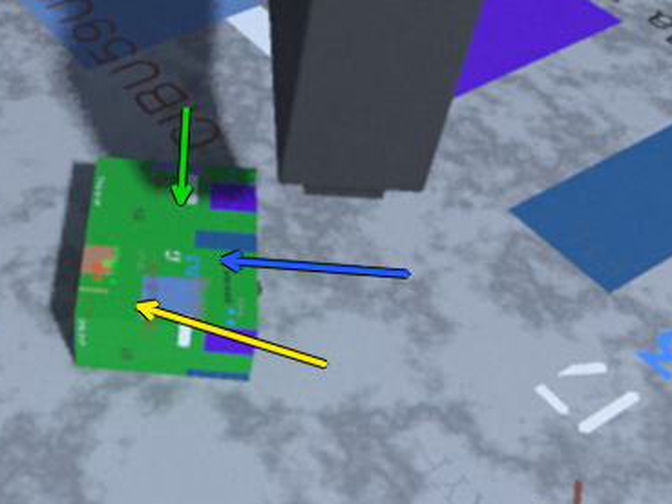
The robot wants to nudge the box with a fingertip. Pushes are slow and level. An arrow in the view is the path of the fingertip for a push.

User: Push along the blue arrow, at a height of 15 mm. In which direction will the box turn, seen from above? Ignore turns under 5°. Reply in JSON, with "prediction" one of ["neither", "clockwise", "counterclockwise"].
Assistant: {"prediction": "neither"}
